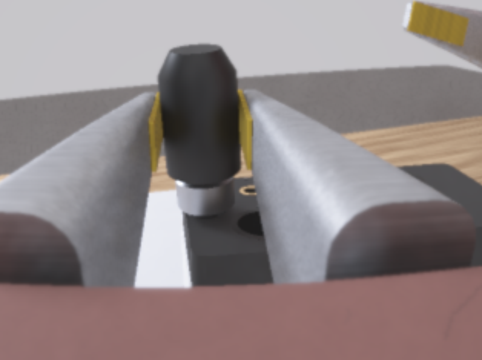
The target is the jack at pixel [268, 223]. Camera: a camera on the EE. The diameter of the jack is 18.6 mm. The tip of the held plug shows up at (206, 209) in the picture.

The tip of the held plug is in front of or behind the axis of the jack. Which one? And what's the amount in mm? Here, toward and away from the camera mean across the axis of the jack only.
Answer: 7.1 mm behind
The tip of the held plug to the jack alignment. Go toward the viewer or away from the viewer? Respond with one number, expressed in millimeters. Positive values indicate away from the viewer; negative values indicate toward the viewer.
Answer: -7.1
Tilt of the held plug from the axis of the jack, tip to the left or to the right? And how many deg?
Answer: 2° right
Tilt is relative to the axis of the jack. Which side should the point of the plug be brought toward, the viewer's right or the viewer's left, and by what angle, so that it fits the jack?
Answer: The viewer's left, 2°
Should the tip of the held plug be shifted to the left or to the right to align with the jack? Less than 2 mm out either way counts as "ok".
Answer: Right
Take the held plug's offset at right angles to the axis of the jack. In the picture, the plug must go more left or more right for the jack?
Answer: More right
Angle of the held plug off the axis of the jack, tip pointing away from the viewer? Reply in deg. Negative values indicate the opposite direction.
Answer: 5
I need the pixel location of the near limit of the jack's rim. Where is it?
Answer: (269, 236)
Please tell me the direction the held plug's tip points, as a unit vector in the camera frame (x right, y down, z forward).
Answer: [0.08, 0.93, 0.35]
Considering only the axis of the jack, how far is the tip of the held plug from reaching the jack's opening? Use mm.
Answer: 1.7 mm
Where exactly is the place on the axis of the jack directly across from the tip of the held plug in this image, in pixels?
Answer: (268, 218)
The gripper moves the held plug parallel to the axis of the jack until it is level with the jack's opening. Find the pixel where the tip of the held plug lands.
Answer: (207, 214)
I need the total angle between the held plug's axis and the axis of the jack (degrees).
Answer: 5
